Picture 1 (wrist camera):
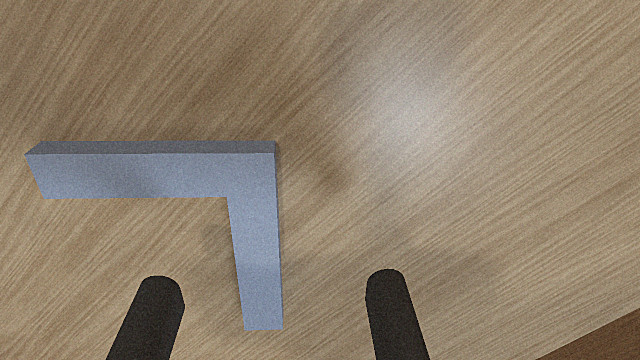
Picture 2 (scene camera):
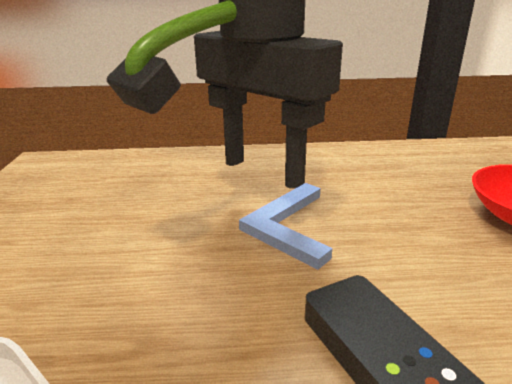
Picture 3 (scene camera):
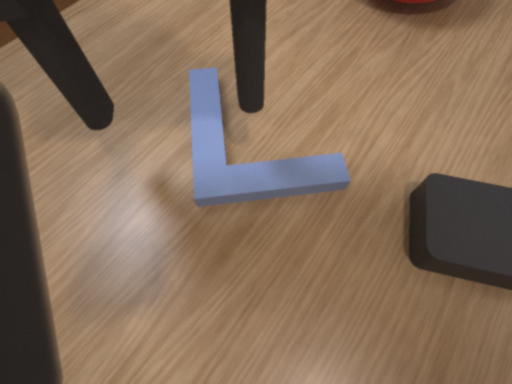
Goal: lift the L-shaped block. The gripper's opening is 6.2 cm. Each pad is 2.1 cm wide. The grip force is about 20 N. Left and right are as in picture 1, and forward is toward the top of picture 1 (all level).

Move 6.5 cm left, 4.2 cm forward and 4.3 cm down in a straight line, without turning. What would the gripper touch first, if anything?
The L-shaped block
